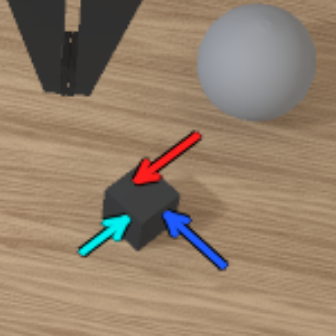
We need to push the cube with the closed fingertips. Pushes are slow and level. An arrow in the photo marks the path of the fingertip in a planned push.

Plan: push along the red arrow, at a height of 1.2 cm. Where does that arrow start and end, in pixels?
From (196, 136) to (137, 180)

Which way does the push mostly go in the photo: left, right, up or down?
left

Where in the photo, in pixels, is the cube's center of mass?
(140, 206)

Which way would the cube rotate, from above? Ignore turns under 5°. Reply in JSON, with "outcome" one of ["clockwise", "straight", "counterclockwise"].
{"outcome": "counterclockwise"}
